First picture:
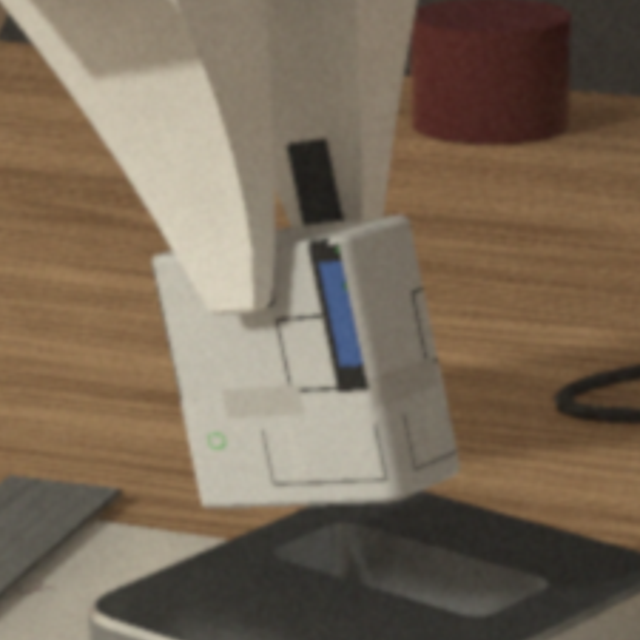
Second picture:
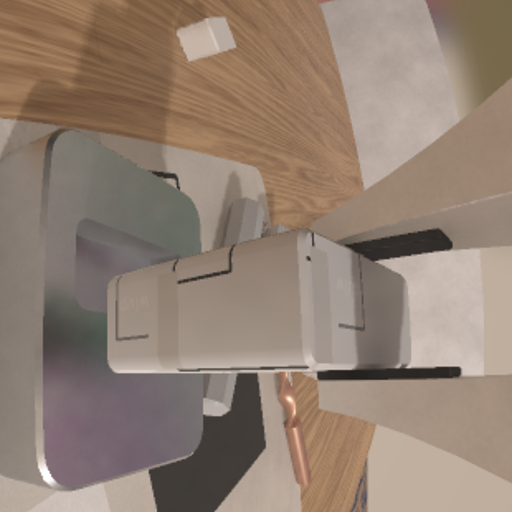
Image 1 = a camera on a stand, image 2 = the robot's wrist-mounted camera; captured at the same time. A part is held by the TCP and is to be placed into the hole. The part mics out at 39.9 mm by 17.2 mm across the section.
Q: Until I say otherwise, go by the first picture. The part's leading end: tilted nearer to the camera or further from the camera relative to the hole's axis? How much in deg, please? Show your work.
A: If it were straight, the part would be seen about 70° from end-on
It's seen about 80° from end-on
Its back end leans 80 - 70 = 10° further from the camera, so its leading end points nearer to the camera
Answer: Nearer, 10°
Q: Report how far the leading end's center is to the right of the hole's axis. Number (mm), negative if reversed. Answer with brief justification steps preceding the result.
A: Leading end at (330, 491), hole at (408, 567)
Gap along the axis ≈ 15.3 mm
Pushed straight in, it lands at (330, 586)
Its miss has a component of 77.4 px to the left
Scale that way ≈ 6.6 px/mm
Offset = 77.4 / 6.6 = 11.7 mm
Answer: -11.7
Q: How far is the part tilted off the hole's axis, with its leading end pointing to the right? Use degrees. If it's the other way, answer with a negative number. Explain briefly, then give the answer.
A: Leading end at (330, 491)
30 mm back along its center line: (289, 296)
If it were straight, that would be at (329, 299)
The difference has a component of 40.4 px to the left
At about 6.74 px/mm, that's 40.4 / 6.74 = 6.0 mm
Its back end leans asin(6.0 / 30) = 12° that way, so its leading end points to the right
Answer: 12
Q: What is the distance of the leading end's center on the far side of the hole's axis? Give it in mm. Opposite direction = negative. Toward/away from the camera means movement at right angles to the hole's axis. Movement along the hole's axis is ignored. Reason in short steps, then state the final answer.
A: The first picture: leading end at (330, 491), hole at (408, 567)
The second picture: leading end at (187, 330), hole at (138, 277)
Let g be the gap along the axis, d the offset away from the first picture's camera, and s the offset to the right in the first picture
s ≈ -11.7 mm
In the first picture it looks 11.3 mm out along the axis: 0.93 g + 0.37 d = 11.3
In the second picture it looks 11.9 mm across the axis (down is positive): -0.91 d - 0.4 s = 11.9
Solving: g = 15.3 mm, d = -7.9 mm
Answer: -7.9
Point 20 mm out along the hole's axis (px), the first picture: (408, 443)
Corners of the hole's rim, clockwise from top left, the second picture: (77, 214), (184, 256), (185, 326), (74, 307)
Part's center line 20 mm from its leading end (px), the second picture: (269, 321)
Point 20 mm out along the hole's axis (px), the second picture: (216, 266)
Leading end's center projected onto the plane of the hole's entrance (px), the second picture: (126, 334)
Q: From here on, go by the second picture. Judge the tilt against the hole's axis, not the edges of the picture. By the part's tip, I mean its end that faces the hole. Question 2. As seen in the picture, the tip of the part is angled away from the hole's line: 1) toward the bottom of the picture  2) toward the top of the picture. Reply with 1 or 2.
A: 1
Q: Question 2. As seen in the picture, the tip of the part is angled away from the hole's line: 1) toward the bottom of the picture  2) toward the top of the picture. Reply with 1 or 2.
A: 1
